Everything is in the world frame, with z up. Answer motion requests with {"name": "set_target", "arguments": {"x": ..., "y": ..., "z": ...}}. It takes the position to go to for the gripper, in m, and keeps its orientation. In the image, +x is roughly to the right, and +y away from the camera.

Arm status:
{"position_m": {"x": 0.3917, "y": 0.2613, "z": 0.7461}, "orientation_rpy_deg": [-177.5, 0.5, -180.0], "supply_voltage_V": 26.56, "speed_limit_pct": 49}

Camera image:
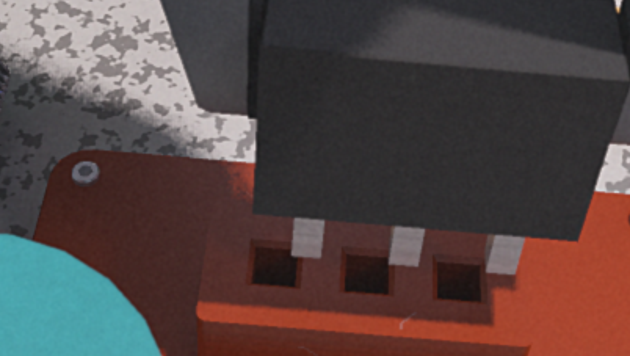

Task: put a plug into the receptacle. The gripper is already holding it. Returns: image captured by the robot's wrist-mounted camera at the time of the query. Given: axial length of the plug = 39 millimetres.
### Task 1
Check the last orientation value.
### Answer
[-177.5, 0.5, -180.0]
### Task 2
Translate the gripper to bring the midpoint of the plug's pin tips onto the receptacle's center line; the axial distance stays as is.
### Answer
{"name": "set_target", "arguments": {"x": 0.3878, "y": 0.2634, "z": 0.7461}}
